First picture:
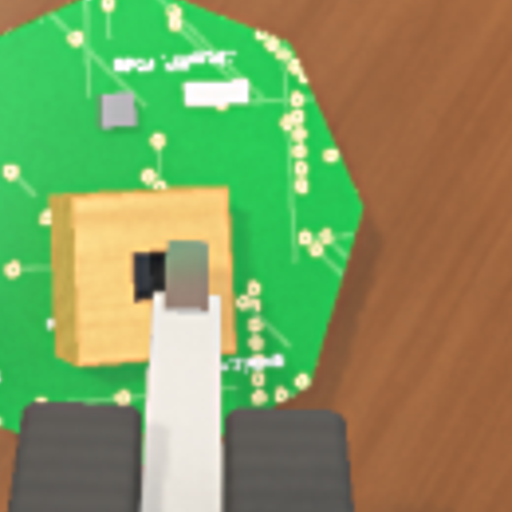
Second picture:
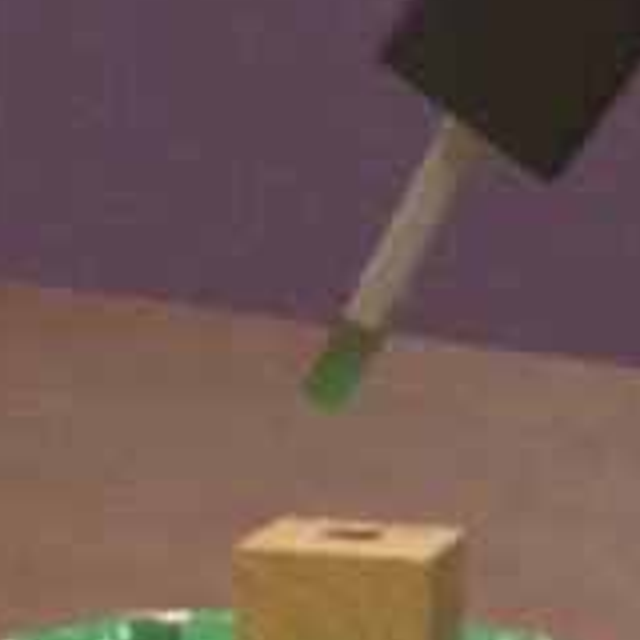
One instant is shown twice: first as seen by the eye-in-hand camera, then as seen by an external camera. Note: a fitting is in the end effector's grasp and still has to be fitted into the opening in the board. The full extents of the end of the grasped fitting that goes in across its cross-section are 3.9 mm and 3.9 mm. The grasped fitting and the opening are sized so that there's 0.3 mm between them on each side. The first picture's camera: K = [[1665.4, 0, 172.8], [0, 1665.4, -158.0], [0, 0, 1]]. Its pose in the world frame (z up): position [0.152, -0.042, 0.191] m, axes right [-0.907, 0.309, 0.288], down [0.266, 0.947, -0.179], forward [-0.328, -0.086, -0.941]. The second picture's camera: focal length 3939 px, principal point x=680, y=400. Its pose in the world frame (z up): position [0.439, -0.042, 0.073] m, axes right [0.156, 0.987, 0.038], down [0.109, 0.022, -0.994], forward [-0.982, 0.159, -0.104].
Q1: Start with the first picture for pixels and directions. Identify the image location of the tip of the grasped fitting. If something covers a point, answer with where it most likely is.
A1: x=187, y=250
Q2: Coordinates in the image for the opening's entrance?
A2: x=156, y=275
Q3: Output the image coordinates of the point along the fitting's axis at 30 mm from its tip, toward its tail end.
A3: x=182, y=458
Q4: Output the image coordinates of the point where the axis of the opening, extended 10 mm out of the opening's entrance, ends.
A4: x=185, y=282
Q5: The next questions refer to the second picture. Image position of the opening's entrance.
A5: x=353, y=535
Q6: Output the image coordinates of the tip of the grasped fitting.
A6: x=322, y=404
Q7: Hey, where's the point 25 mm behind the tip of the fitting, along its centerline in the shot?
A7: x=448, y=163
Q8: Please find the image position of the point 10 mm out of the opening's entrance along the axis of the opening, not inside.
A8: x=357, y=416
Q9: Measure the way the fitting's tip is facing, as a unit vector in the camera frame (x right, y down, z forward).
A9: [-0.45, 0.78, 0.43]
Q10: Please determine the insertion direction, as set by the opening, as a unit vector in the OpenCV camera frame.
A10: [-0.04, 0.99, 0.10]
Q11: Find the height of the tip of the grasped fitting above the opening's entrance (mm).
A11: 10.9 mm
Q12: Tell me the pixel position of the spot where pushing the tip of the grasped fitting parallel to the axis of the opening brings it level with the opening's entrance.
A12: x=318, y=533
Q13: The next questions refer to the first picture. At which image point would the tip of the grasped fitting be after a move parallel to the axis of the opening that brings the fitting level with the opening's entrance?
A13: x=155, y=244
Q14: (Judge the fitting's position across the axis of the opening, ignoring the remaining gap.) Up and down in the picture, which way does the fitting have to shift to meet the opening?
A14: Down
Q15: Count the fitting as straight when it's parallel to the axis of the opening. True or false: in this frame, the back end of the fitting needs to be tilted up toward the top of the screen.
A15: True
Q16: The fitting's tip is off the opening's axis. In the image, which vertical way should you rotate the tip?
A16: Down
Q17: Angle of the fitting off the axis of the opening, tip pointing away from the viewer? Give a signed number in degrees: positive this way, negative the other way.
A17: 12
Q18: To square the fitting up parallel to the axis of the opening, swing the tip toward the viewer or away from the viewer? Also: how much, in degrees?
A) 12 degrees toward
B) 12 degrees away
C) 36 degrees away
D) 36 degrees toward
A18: A
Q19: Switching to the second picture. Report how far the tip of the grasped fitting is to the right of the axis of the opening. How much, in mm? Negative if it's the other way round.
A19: -2.9
